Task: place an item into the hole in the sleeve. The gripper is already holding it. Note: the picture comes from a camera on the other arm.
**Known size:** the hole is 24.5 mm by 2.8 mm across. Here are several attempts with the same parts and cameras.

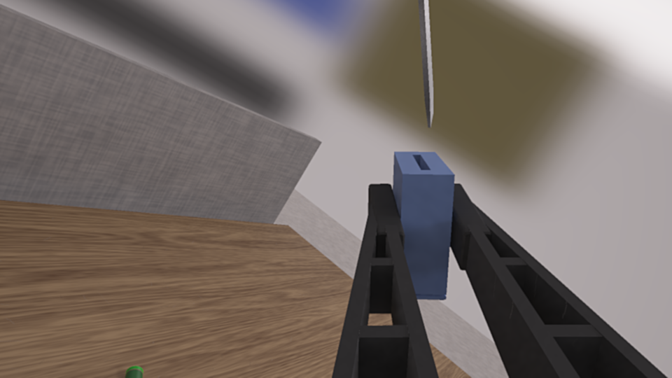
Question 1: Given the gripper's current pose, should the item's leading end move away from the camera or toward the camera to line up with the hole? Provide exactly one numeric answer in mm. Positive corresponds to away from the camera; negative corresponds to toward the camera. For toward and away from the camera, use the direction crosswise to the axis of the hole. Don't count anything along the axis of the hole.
-0.7

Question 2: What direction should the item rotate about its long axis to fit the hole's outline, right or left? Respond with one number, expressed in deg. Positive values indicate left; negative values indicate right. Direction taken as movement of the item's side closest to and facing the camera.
-10

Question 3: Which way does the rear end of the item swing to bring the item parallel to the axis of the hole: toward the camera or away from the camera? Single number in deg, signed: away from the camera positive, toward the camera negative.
6
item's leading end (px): [430, 120]

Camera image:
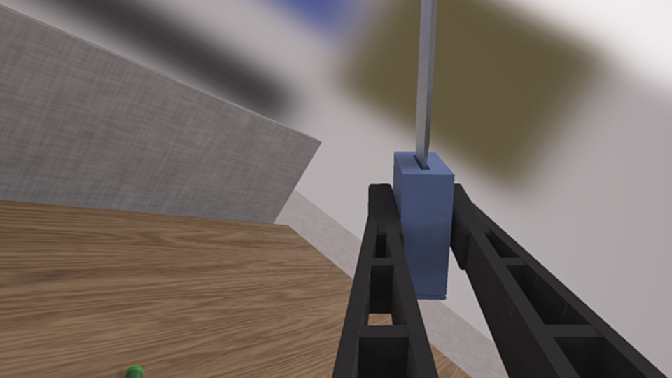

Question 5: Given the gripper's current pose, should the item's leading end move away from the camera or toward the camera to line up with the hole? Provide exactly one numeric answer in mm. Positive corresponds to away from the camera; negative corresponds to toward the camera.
0.0

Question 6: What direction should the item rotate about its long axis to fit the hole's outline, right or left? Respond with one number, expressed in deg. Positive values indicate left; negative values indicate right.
0

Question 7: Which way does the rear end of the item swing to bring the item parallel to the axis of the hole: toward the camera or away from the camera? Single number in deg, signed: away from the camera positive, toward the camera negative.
0
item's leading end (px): [420, 161]

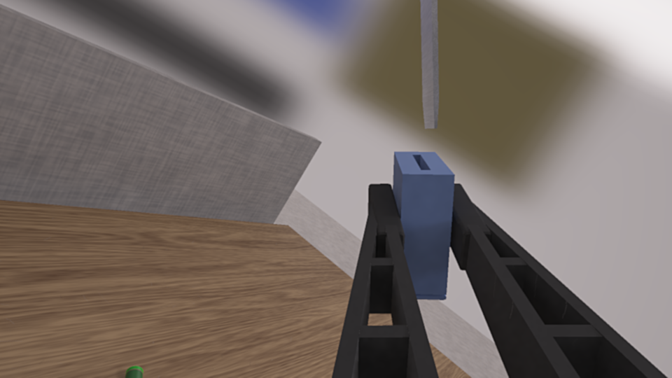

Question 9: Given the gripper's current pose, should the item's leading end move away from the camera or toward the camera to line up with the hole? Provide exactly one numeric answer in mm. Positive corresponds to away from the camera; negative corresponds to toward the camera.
2.6

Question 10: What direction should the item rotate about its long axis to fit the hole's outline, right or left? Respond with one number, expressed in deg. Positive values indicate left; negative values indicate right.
0

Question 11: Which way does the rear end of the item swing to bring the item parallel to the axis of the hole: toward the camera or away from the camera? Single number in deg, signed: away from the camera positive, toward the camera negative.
-7
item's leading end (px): [430, 128]

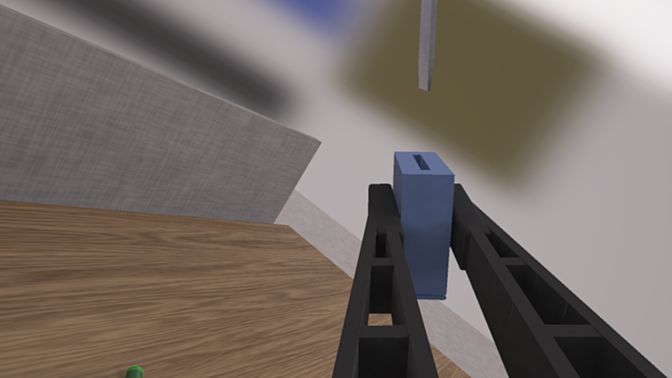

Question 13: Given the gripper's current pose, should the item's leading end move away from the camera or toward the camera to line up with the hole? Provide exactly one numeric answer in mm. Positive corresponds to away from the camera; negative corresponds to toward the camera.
0.2

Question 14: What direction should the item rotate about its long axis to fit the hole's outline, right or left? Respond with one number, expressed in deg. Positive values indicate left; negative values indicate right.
0

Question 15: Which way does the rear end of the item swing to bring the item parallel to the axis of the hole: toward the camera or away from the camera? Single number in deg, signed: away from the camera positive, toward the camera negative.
0
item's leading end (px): [424, 89]

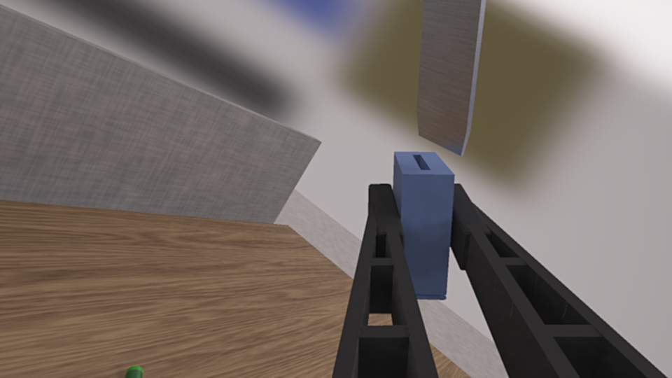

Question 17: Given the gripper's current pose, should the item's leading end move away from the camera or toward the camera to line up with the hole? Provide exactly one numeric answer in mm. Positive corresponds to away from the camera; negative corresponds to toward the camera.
1.0

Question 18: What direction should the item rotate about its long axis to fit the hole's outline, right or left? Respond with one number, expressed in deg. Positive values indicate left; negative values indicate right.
30

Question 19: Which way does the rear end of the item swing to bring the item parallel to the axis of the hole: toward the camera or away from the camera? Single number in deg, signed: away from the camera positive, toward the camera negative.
12
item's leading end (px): [439, 145]
